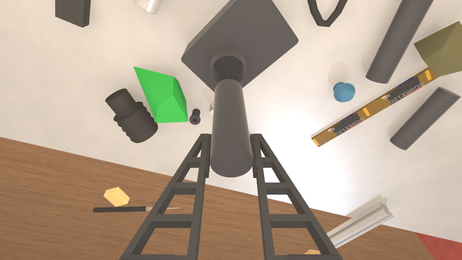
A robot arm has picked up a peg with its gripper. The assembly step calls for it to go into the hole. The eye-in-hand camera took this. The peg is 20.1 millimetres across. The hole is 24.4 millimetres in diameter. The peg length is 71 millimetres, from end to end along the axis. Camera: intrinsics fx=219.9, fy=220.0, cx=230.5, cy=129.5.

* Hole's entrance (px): (228, 71)
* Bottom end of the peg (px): (228, 91)
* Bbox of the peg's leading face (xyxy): [214, 78, 242, 103]
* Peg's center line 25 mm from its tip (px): (229, 110)
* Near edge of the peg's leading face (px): (228, 78)
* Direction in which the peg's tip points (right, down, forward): [-0.03, -0.60, 0.80]
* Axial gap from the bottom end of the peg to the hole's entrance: 14 mm
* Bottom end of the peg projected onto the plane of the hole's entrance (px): (228, 83)

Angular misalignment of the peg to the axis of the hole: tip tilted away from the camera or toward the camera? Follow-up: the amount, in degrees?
1 degree toward

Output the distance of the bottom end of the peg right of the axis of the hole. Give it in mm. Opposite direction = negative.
0

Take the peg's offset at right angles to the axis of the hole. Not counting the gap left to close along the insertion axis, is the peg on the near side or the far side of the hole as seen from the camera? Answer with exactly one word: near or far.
far

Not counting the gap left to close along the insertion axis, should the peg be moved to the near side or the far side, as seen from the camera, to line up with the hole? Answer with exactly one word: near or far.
near
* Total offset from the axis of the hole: 9 mm
